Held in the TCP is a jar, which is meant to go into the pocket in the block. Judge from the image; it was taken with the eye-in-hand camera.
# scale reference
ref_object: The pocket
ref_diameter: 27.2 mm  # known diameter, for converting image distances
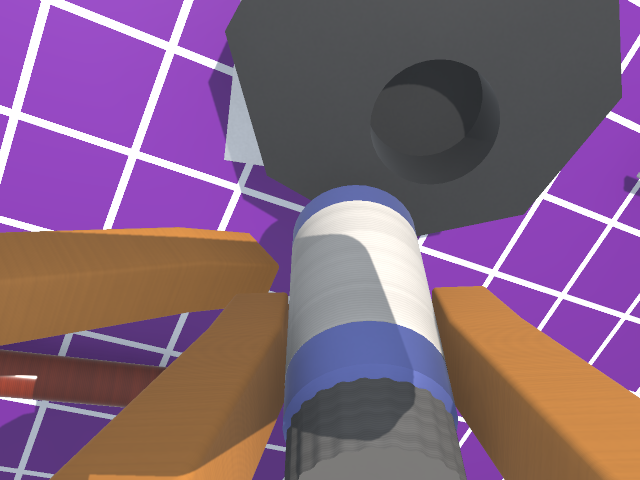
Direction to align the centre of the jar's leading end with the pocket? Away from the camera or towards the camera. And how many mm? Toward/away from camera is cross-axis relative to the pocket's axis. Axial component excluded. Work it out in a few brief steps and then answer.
Leading end at x=353, y=234, pocket at x=434, y=124
Gap along the axis ≈ 7.3 mm
Pushed straight in, it lands at x=352, y=219
Its miss has a component of 71.6 px away from the camera
Scale that way ≈ 4.25 px/mm
Offset = 71.6 / 4.25 = 16.8 mm
Answer: towards, 16.8 mm
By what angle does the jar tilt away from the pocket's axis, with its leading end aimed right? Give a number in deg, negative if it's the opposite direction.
+1
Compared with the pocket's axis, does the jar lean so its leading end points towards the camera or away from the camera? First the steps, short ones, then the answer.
If it were straight, the jar would be seen about 27° from end-on
It's seen about 33° from end-on
Its back end leans 33 - 27 = 6° away from the camera, so its leading end points towards the camera
Answer: towards
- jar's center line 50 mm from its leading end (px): x=368, y=408
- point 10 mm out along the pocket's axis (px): x=442, y=140
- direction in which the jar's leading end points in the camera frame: [0.00, -0.54, 0.84]
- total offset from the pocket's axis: 27.8 mm
